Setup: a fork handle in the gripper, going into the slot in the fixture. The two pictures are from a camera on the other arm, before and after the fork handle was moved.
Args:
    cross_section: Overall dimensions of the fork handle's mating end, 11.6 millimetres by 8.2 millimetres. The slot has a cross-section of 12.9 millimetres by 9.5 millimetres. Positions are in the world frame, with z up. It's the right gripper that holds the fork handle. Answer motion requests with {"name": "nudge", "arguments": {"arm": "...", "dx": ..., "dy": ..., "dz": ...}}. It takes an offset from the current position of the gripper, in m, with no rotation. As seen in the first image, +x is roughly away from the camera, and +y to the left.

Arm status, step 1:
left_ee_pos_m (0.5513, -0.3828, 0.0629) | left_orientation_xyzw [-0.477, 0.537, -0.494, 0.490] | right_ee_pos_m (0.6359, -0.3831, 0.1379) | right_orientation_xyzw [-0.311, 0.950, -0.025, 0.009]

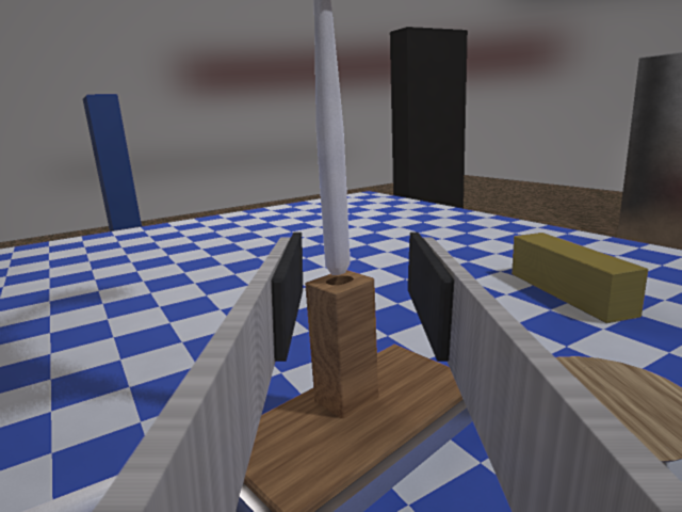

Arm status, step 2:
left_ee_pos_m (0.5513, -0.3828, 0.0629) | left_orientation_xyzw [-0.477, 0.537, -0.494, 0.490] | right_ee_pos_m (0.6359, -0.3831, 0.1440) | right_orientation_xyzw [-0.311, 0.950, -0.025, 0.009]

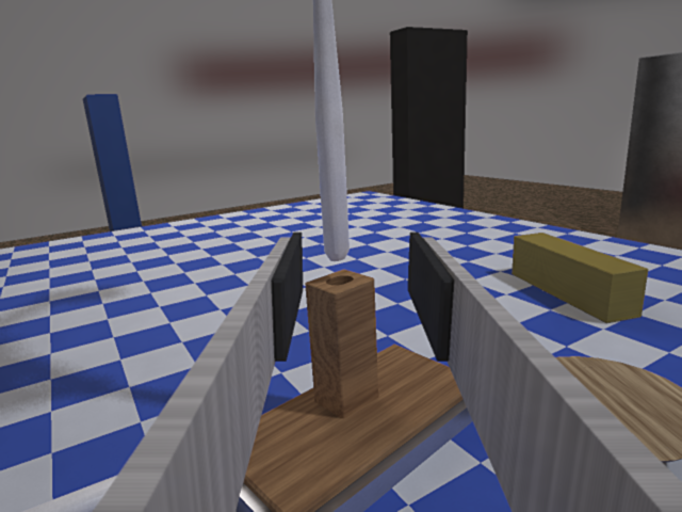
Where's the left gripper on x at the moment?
0.5513 m
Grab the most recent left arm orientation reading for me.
[-0.477, 0.537, -0.494, 0.490]
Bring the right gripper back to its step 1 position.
{"name": "nudge", "arguments": {"arm": "right", "dx": 0.0000, "dy": 0.0000, "dz": -0.0061}}
